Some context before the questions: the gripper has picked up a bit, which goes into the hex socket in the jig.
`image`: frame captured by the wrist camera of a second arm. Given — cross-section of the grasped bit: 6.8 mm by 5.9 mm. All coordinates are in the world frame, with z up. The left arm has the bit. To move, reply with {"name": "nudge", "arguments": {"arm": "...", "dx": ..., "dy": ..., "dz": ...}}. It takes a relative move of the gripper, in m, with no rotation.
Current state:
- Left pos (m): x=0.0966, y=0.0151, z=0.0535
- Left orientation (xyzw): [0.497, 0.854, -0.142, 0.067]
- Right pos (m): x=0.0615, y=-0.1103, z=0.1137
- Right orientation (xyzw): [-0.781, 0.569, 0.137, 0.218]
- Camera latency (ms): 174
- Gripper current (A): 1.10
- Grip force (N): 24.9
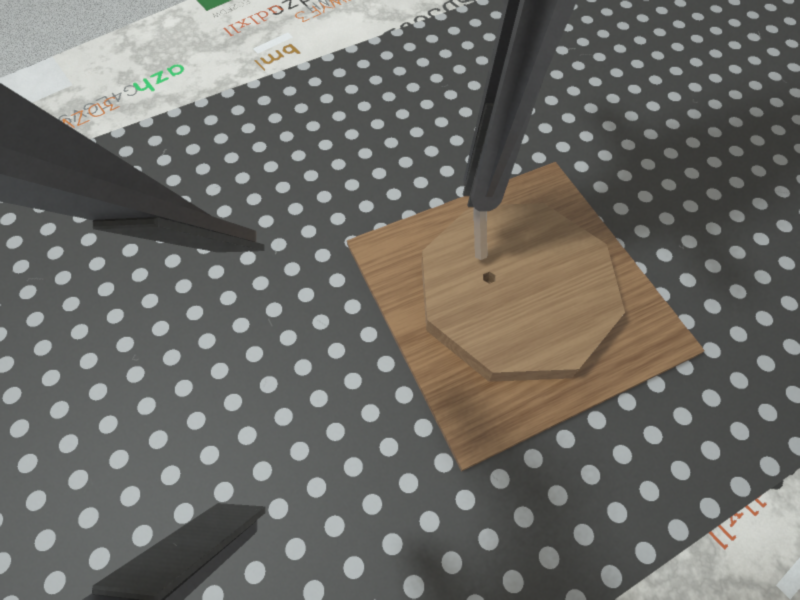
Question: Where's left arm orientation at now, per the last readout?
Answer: [0.497, 0.854, -0.142, 0.067]
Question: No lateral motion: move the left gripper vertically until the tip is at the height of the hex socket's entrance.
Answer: {"name": "nudge", "arguments": {"arm": "left", "dx": 0.0000, "dy": 0.0000, "dz": -0.0048}}
